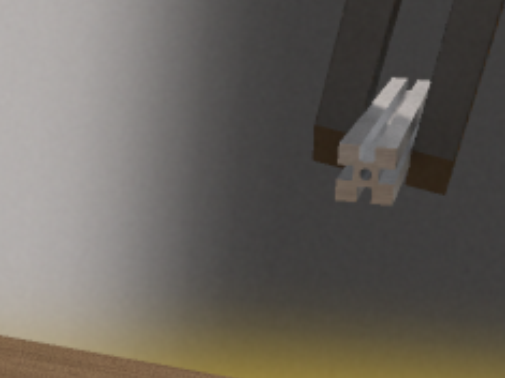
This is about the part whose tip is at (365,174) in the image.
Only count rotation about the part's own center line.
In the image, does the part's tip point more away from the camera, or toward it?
toward

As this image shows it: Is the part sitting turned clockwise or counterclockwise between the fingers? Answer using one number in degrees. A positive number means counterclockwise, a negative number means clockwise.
9.6

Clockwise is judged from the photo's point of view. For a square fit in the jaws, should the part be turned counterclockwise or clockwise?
clockwise
